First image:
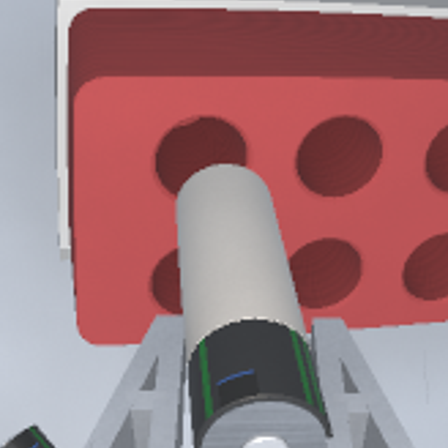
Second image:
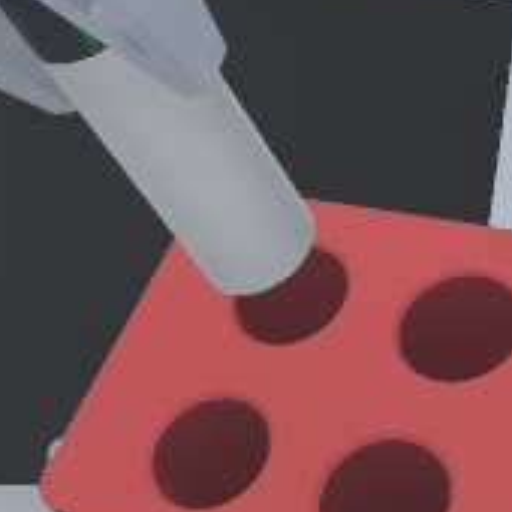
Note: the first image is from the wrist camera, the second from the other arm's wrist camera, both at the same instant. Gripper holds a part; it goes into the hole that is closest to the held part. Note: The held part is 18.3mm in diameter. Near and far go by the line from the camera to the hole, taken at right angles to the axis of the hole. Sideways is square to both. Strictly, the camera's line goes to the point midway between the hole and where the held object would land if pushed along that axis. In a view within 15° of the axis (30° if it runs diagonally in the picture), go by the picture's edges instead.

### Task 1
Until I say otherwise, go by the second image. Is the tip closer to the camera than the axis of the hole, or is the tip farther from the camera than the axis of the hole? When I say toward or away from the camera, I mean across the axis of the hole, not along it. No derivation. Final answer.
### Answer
closer
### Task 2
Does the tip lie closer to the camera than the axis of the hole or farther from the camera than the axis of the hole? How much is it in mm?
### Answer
3 mm closer
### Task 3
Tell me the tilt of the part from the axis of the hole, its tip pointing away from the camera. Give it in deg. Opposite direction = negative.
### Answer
-5
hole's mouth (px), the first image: (202, 162)
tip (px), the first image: (223, 206)
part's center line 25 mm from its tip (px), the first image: (235, 279)
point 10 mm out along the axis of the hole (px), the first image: (211, 185)
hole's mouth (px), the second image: (288, 291)
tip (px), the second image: (260, 248)
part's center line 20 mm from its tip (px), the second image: (198, 160)
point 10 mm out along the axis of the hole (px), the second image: (267, 254)
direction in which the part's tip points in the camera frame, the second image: [0.43, 0.58, 0.69]
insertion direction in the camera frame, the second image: [0.34, 0.56, 0.76]
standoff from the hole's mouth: 15 mm
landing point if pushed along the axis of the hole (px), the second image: (293, 303)
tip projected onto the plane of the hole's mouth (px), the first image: (210, 171)
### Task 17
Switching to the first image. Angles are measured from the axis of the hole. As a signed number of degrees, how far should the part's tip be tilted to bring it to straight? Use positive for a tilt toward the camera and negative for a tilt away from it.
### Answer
+3°
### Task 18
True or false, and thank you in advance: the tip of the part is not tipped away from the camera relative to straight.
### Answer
False
